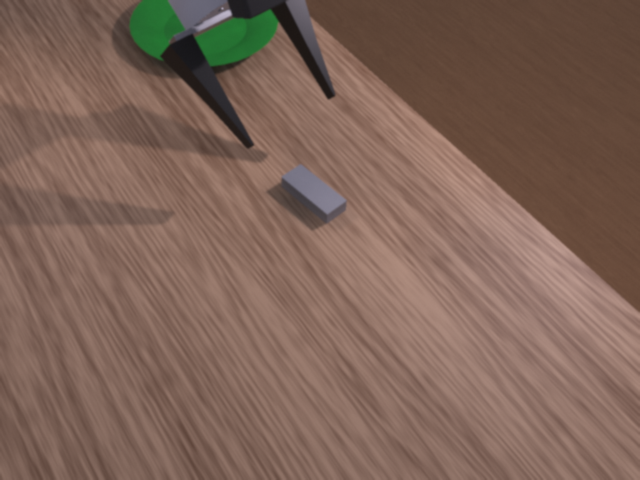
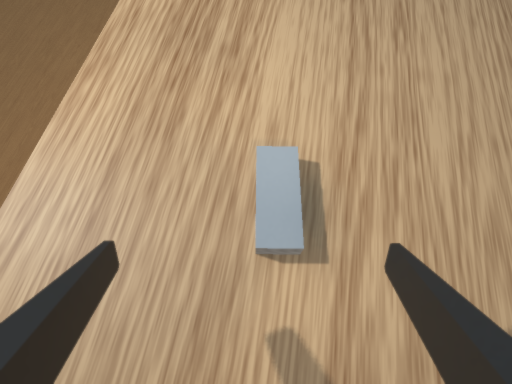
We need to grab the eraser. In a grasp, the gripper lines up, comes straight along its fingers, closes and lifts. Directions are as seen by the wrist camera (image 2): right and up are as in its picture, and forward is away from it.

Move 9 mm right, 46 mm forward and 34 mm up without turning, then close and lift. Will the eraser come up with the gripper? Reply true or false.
false
